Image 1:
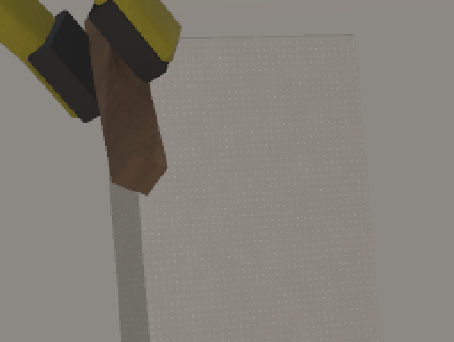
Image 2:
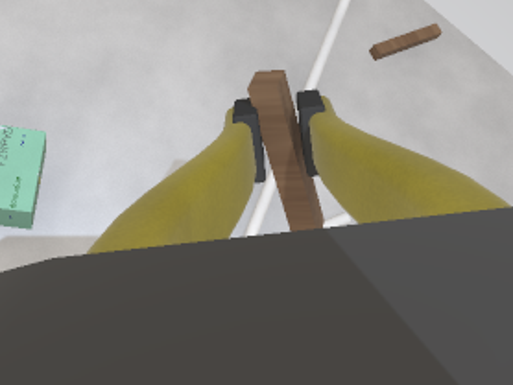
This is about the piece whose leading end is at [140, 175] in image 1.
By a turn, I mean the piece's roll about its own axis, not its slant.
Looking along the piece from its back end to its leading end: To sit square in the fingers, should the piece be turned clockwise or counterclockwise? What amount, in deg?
18.7° counterclockwise
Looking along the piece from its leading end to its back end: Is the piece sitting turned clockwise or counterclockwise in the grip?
Counterclockwise
